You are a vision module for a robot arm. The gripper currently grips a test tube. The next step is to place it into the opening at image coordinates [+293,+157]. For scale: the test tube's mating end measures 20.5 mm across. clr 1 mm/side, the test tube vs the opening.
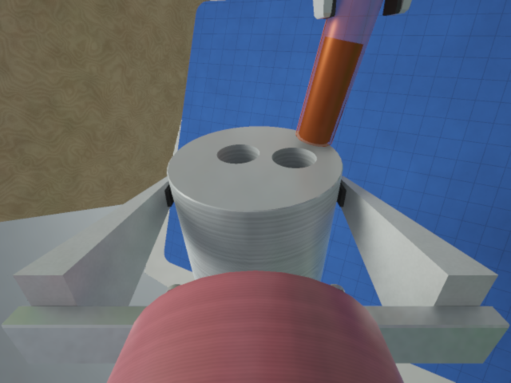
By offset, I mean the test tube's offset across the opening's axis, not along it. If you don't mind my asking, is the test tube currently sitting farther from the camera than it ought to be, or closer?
farther

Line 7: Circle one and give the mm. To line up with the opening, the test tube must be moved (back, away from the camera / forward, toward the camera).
Forward, toward the camera, 18 mm

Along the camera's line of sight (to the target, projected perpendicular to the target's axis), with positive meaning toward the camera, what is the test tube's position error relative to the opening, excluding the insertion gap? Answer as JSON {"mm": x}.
{"mm": -18}

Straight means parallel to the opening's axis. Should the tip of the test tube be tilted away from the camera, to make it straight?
Yes

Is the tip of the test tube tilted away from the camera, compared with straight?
No

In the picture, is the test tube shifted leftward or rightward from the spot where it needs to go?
It's shifted rightward.

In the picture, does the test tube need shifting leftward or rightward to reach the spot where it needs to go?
It needs shifting leftward.

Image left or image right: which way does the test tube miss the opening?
Image right

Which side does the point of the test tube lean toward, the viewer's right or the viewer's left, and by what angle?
The viewer's left, 11°

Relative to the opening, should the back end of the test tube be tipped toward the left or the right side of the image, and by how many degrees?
Toward the left side, 11 degrees
